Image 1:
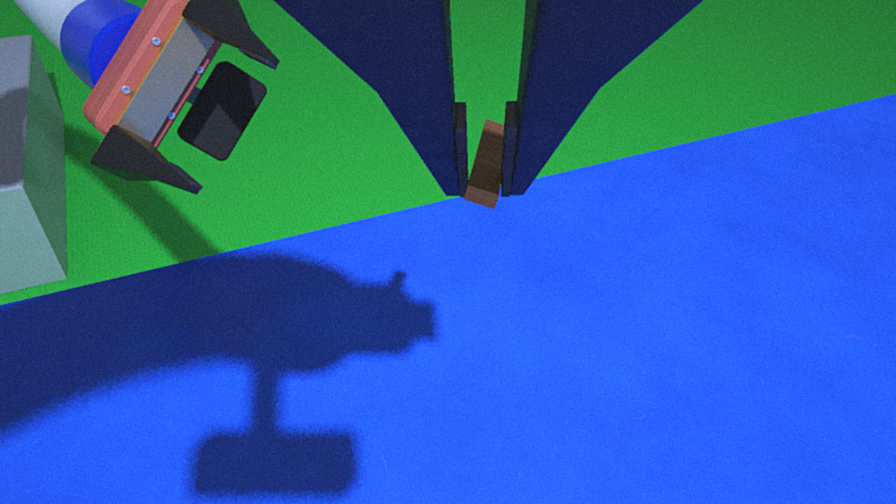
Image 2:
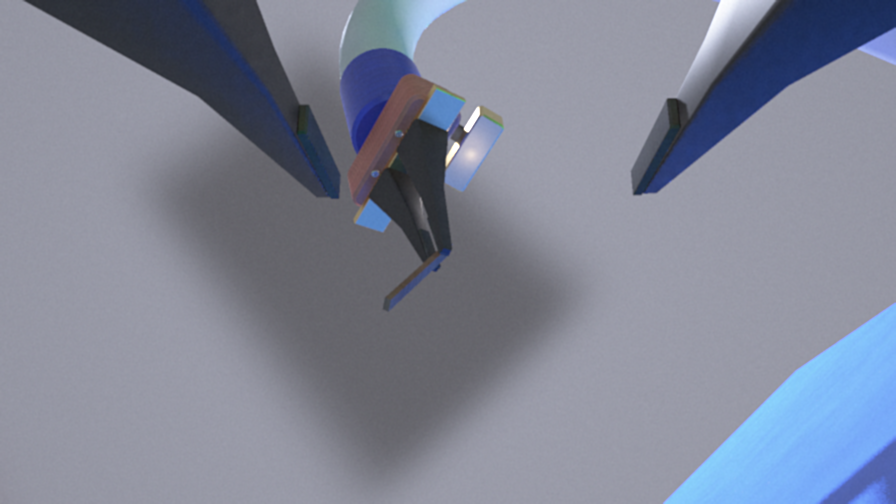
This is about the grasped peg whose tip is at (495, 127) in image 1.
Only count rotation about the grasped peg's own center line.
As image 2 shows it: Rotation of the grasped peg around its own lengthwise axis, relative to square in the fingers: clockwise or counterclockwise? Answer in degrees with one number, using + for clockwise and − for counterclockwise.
-18

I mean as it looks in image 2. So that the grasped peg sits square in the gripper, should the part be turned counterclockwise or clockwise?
clockwise
